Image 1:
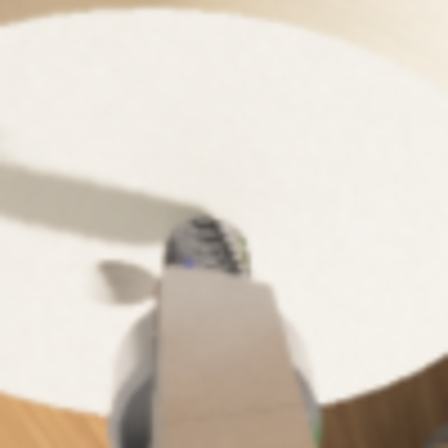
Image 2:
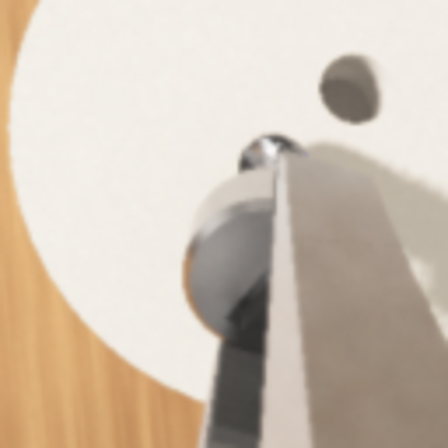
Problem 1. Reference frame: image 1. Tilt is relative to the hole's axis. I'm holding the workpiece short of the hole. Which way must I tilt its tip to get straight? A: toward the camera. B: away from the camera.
A
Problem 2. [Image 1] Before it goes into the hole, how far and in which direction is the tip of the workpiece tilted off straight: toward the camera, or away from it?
29° away from the camera
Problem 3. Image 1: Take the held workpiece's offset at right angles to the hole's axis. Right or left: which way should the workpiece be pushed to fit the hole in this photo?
It should be pushed to the left.
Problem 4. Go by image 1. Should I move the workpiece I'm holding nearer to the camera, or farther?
I should move it farther.
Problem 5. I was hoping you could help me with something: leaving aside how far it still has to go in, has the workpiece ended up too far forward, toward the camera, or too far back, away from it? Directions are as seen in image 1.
forward
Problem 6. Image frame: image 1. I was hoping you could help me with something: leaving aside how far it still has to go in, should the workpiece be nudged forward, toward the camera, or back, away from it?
back
